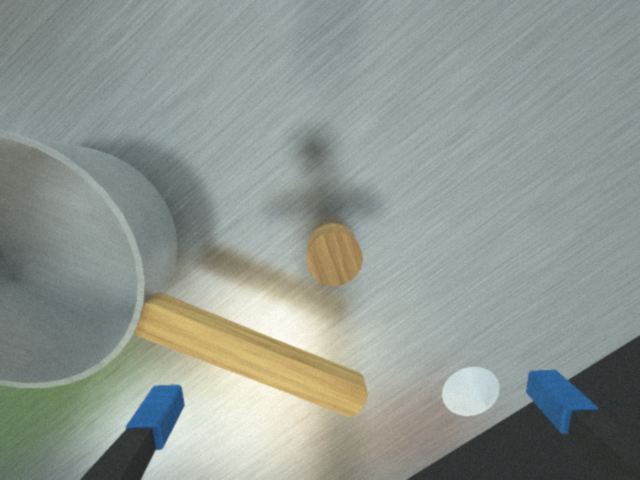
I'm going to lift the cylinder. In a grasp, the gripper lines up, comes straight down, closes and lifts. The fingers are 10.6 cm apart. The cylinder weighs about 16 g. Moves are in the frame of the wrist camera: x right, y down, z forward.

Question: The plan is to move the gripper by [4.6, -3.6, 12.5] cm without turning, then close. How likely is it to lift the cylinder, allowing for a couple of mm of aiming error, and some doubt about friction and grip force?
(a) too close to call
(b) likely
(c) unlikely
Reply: c

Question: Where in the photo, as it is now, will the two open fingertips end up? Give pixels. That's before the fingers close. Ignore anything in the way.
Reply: [325, 257] and [482, 252]

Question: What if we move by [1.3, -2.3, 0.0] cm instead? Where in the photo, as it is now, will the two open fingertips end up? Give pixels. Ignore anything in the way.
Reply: [224, 321] and [566, 308]

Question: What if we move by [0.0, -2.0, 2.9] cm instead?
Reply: [213, 312] and [482, 302]

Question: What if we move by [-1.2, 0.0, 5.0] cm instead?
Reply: [200, 345] and [433, 336]

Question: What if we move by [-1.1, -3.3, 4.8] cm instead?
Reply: [202, 273] and [438, 264]
